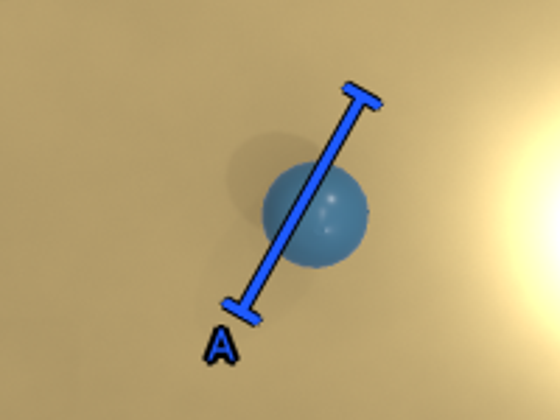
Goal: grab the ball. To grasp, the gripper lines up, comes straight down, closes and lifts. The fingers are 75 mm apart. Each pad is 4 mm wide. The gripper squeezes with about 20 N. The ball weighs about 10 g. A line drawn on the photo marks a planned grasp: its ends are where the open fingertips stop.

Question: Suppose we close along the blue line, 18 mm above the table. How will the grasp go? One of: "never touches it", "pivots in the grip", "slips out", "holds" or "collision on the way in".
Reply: holds
